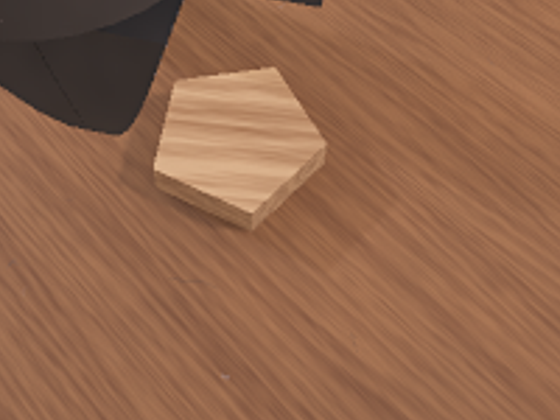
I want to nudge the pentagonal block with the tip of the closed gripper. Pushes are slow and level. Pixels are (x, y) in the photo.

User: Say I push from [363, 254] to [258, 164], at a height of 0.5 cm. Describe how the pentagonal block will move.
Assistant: It slides along with almost no turn.
